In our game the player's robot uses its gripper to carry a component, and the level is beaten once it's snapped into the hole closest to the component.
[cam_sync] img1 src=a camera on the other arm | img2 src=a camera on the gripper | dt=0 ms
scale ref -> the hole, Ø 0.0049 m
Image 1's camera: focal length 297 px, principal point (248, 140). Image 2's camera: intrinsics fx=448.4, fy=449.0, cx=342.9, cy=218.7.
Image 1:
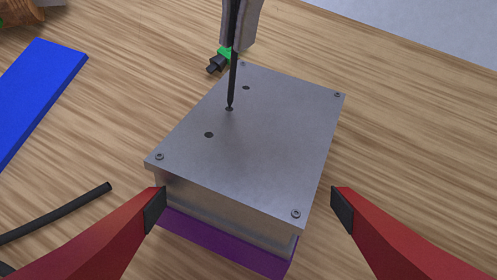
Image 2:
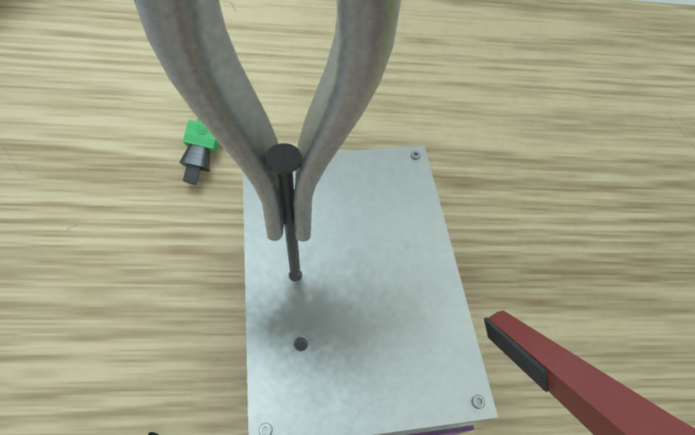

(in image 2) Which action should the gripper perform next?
It's lined up and straight, so push it straight in.
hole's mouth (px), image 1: (229, 108)
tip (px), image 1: (229, 108)
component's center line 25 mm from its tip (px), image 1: (232, 72)
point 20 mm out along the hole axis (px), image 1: (231, 80)
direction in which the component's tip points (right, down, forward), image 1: [-0.12, 0.71, 0.70]
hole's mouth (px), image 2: (295, 275)
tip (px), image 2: (295, 274)
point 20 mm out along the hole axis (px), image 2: (293, 252)
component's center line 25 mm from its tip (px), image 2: (292, 246)
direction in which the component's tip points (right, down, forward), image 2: [-0.05, 0.49, 0.87]
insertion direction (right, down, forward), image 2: [-0.05, 0.49, 0.87]
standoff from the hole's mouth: 0.2 mm
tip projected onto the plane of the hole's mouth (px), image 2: (295, 275)
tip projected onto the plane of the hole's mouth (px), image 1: (229, 108)
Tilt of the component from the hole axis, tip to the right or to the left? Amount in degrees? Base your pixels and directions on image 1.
0°
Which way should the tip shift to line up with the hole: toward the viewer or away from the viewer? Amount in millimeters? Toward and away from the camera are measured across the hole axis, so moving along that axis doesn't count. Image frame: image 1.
0.0 mm
